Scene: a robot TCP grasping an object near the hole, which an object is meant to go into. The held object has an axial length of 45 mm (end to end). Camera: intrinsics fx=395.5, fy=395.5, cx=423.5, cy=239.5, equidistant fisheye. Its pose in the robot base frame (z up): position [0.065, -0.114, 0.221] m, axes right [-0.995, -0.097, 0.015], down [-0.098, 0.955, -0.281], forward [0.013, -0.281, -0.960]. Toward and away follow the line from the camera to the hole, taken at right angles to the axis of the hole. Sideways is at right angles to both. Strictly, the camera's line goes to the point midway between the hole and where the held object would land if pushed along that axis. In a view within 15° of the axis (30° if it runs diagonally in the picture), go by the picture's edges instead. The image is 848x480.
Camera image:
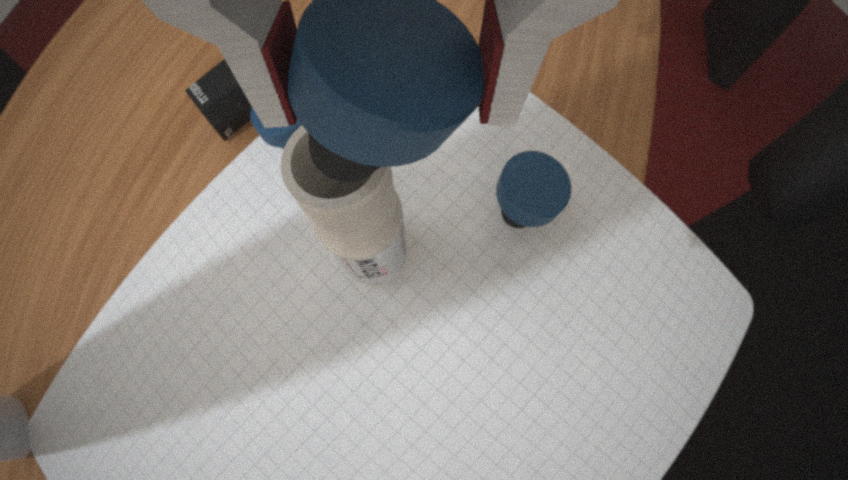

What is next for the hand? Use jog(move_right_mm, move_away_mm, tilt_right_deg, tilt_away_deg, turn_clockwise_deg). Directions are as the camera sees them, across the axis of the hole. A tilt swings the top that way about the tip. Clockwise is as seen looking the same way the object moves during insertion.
jog(-4.2, 4.8, -20, 9, 0)

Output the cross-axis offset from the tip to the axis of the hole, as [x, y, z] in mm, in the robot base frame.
[5.9, -2.2, 0.0]

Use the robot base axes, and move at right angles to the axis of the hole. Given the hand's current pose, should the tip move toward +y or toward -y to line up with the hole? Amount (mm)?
2 mm -y

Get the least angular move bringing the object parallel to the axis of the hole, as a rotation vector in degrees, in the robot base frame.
[-1, 22, 0]

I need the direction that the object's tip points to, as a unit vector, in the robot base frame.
[0.37, 0.02, -0.93]
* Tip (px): x=345, y=148
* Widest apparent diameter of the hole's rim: 90 px
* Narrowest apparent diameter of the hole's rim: 76 px
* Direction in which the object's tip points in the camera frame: [-0.39, 0.25, 0.89]
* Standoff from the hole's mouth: 10 mm
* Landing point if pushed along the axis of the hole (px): x=351, y=164
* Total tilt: 22°
